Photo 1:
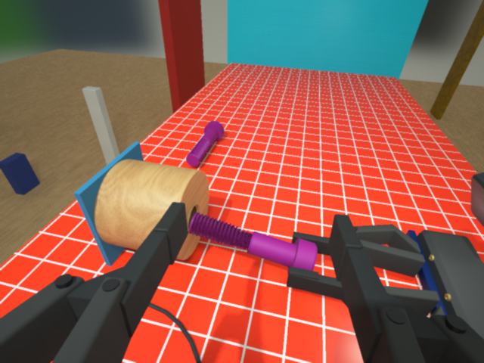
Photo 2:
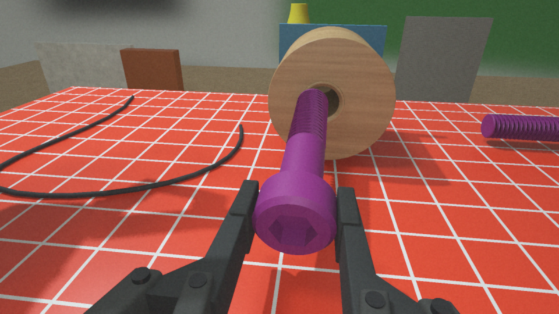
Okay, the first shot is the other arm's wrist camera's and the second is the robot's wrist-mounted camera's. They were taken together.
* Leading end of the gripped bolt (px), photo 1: [193, 222]
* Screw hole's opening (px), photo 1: [194, 218]
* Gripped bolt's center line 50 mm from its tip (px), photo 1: [248, 241]
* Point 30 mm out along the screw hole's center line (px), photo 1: [227, 224]
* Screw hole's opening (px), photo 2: [322, 103]
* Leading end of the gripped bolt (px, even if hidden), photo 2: [312, 102]
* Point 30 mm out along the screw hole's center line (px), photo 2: [322, 120]
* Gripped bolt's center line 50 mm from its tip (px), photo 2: [305, 147]
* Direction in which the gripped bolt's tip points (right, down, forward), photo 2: [0.15, -0.58, 0.80]
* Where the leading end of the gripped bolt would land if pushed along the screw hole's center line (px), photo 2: [312, 101]
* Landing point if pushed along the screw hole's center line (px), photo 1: [191, 222]
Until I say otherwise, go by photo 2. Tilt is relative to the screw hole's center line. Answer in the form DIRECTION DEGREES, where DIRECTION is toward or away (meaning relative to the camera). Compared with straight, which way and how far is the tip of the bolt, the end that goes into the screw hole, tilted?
toward 8
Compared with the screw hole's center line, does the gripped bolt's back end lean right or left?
Left
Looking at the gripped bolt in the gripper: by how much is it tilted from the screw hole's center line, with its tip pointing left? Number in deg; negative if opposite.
-2
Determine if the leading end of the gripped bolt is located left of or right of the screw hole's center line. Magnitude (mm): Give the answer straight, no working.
Left, 6.1 mm
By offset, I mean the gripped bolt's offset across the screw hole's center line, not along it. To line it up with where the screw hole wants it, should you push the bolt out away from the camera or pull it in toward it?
Push out
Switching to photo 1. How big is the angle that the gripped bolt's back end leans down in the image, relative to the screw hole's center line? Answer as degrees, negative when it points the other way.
7
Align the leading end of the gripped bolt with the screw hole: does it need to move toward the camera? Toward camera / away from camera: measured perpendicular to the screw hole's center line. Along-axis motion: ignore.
No
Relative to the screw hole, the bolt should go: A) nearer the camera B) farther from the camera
B
